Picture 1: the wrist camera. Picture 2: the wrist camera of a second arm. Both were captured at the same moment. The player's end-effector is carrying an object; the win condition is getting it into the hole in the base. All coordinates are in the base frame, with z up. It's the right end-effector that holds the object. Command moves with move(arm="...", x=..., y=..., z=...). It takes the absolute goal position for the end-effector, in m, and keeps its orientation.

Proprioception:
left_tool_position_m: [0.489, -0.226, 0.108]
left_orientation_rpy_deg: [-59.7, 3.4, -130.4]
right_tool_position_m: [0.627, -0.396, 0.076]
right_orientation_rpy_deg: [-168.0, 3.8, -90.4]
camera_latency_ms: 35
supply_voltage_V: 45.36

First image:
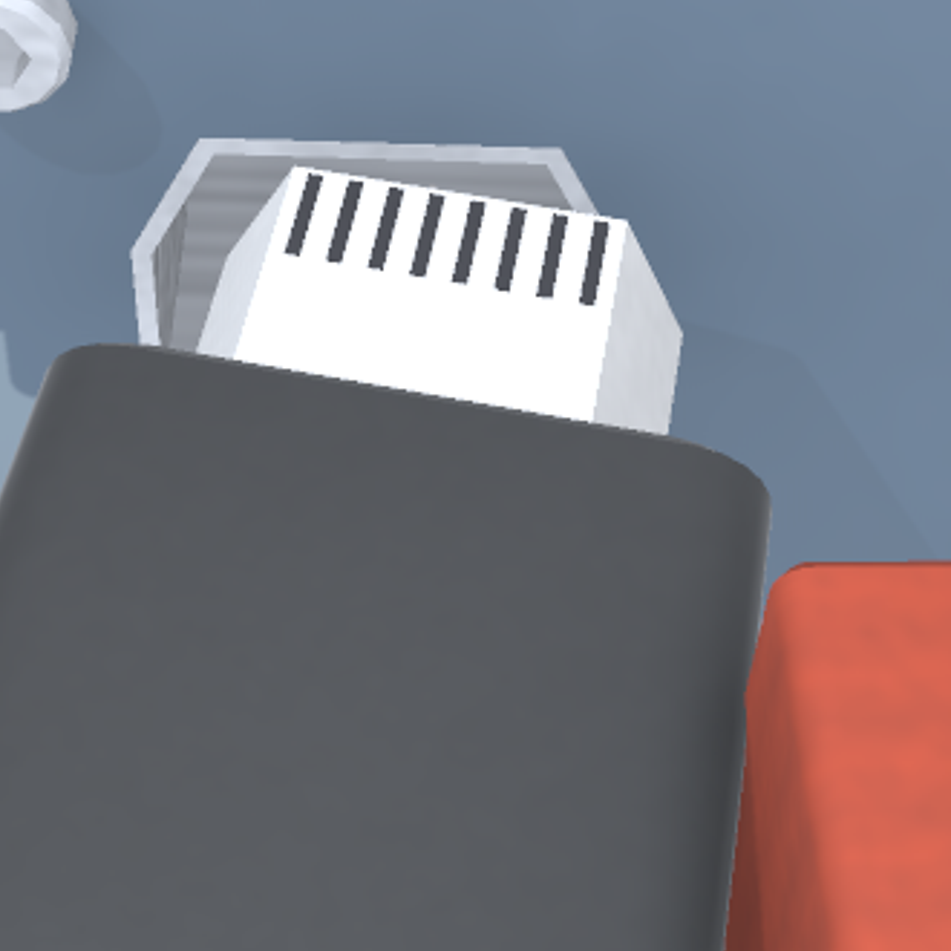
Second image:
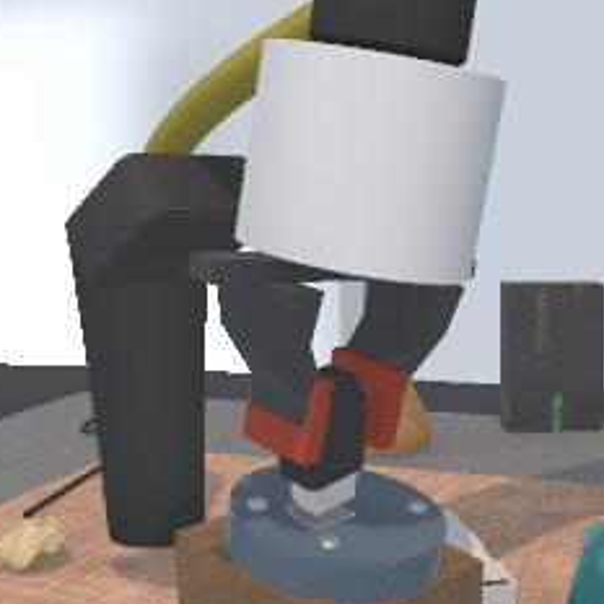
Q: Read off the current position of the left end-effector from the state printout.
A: [0.489, -0.226, 0.108]

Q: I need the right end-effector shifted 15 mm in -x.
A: move(arm="right", x=0.612, y=-0.396, z=0.076)
